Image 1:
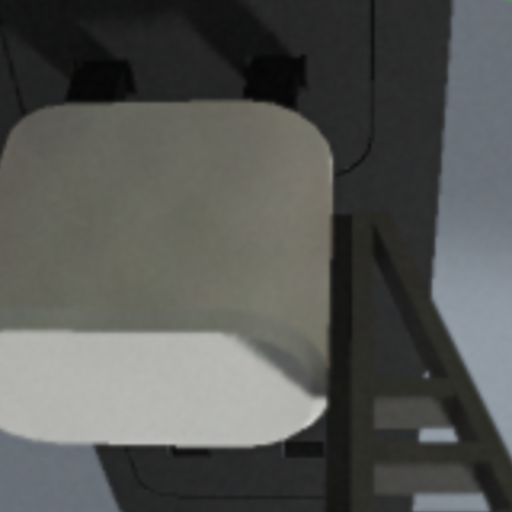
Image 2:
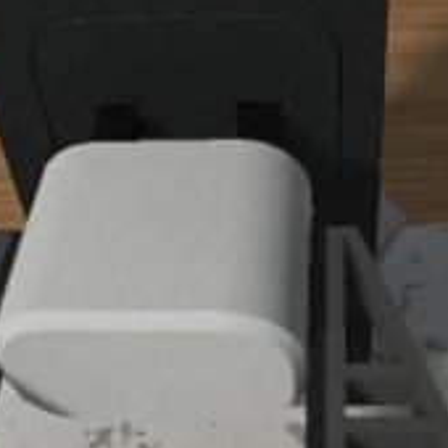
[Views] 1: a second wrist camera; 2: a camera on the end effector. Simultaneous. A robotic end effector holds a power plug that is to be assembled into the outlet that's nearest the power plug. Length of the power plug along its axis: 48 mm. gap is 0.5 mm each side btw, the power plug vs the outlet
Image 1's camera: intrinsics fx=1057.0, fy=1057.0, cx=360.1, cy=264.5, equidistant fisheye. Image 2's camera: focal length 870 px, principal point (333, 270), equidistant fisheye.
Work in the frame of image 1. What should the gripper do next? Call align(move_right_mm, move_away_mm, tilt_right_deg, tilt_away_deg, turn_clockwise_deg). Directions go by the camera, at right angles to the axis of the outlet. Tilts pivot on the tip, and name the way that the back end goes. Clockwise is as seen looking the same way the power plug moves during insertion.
align(0.2, 0.0, 1, 0, 0)

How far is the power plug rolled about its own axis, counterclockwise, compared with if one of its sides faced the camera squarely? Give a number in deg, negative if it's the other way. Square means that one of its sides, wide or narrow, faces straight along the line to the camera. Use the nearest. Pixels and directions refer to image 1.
15.0
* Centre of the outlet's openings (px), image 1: (188, 75)
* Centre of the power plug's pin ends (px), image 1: (186, 76)
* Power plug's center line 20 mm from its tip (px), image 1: (165, 187)
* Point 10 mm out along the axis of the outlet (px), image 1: (179, 127)
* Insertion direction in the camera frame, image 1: [-0.01, -0.75, 0.66]
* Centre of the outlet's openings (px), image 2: (189, 117)
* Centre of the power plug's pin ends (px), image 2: (190, 119)
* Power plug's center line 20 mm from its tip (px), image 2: (173, 210)
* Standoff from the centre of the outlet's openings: 0.3 mm
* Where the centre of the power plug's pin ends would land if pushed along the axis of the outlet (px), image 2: (191, 117)
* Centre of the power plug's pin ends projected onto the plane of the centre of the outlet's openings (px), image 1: (186, 74)
